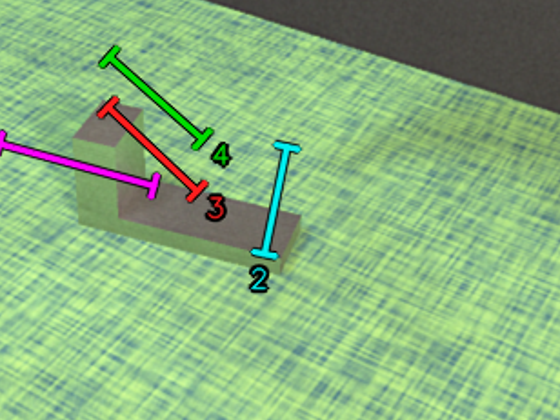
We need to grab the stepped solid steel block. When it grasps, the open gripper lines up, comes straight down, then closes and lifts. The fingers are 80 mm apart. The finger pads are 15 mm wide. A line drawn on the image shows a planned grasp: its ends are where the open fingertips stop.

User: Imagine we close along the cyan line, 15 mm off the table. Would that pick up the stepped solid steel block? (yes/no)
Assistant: no
